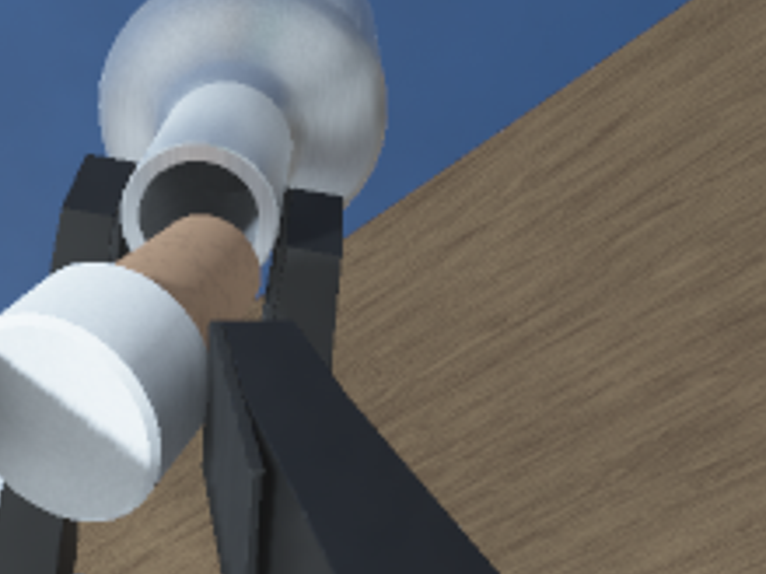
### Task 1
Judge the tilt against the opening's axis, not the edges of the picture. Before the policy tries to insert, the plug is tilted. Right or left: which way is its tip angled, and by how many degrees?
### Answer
Right, 15 degrees
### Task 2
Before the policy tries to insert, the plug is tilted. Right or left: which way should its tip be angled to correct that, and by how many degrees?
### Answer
Left, 15 degrees
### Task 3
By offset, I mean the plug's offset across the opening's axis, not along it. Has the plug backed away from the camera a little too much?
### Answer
Yes
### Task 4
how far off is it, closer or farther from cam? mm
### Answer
farther, 1.2 mm
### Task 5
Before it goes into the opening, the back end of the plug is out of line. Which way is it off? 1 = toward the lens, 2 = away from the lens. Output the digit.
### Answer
2
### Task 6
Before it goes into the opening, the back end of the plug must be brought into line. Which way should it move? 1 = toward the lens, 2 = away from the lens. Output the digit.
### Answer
1
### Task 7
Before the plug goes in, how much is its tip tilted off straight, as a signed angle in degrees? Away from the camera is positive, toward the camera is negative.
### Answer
-9°
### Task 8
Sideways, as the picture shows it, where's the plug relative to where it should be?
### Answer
Too far right
